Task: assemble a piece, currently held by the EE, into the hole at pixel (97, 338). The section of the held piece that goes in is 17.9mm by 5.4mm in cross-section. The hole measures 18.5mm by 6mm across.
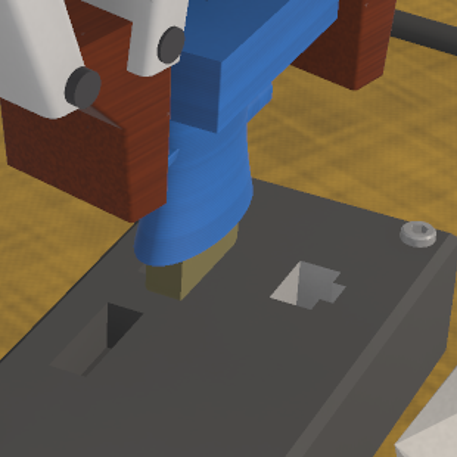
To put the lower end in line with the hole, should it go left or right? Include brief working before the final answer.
Lower end at (191, 266), hole at (97, 338)
Gap along the axis ≈ 16.9 mm
Pushed straight in, it lands at (186, 365)
Its miss has a component of 90.2 px right
Scale that way ≈ 6.91 px/mm
Offset = 90.2 / 6.91 = 13.1 mm
=> left
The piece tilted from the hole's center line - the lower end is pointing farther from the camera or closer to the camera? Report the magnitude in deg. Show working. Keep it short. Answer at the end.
Lower end at (191, 266)
30 mm back along its center line: (202, 75)
If it were straight, that would be at (202, 75)
The difference has a component of 0.2 px farther from the camera
At about 3.57 px/mm, that's 0.2 / 3.57 = 0.1 mm
Its back end leans asin(0.1 / 30) = 0° that way
=> 0°
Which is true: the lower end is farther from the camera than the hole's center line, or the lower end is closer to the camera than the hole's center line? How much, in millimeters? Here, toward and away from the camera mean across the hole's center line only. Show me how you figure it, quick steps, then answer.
Lower end at (191, 266), hole at (97, 338)
Gap along the axis ≈ 16.9 mm
Pushed straight in, it lands at (186, 365)
Its miss has a component of 23.0 px closer to the camera
Scale that way ≈ 3.95 px/mm
Offset = 23.0 / 3.95 = 5.8 mm
=> 5.8 mm closer
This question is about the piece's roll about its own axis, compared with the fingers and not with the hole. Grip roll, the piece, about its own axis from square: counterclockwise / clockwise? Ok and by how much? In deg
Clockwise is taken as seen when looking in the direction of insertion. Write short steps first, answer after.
Across its lower end, its midline runs from (175, 261) to (208, 271)
Square in the fingers, that would run from (177, 259) to (206, 273)
So it's rolled about 13° counterclockwise
=> 13° counterclockwise
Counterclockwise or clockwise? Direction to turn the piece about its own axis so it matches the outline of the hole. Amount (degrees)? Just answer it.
1° counterclockwise
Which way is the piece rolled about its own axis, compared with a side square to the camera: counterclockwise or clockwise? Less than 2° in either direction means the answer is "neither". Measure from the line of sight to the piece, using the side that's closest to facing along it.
clockwise
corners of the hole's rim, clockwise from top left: (107, 302), (143, 313), (85, 376), (48, 365)
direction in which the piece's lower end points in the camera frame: [-0.06, 0.82, 0.57]
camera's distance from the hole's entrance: 32.7 cm
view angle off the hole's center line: 55°
